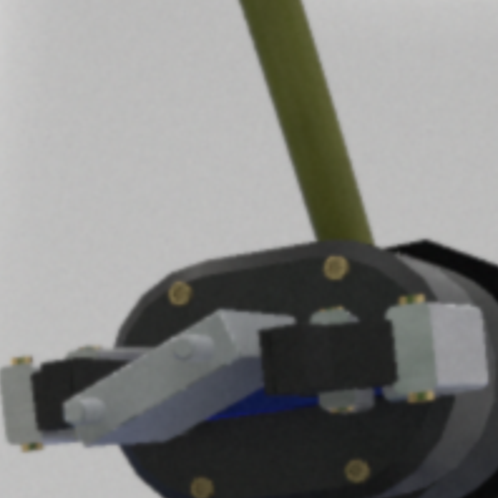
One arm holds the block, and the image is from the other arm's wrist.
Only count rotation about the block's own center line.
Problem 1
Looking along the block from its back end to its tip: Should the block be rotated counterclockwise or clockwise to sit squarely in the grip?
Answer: counterclockwise
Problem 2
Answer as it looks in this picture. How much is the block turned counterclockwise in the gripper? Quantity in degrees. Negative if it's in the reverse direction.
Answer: 20
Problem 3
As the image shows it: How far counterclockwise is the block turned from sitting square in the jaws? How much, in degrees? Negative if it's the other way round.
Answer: 20
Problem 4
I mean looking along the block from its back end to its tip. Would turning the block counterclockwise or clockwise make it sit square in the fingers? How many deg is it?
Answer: 20° counterclockwise
